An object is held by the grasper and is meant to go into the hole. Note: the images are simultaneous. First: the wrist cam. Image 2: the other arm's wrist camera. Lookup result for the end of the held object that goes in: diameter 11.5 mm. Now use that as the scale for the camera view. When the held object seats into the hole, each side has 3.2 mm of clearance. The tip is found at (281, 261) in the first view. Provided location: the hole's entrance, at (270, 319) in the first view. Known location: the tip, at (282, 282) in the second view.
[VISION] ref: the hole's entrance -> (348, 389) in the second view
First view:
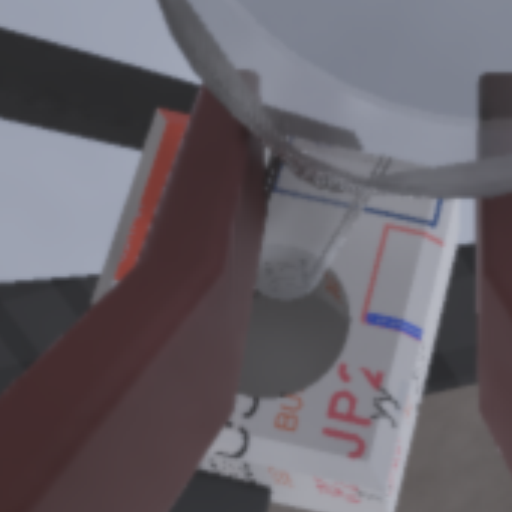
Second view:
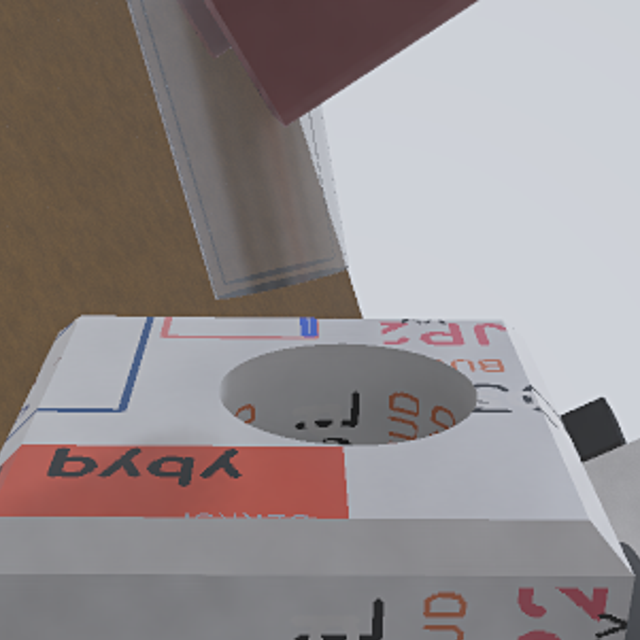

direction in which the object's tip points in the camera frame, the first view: [-0.31, 0.57, 0.76]

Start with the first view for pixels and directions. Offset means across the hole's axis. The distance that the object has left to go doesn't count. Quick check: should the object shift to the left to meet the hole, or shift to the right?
It should shift to the left.

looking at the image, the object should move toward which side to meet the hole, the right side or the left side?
the left side

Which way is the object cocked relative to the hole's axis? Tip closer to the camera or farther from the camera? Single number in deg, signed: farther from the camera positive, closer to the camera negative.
-5

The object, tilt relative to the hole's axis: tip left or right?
left
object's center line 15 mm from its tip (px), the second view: (228, 50)

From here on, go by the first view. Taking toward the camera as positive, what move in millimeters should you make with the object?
4 mm
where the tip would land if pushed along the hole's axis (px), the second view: (282, 385)
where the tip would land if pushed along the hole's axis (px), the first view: (287, 282)
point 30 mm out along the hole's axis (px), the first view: (240, 227)
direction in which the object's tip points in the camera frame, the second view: [0.22, 0.94, 0.25]

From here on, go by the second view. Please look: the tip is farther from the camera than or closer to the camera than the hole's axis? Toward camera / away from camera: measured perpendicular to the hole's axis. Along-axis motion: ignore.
farther

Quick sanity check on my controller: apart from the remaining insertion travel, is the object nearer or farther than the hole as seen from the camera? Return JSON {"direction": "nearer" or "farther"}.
{"direction": "farther"}
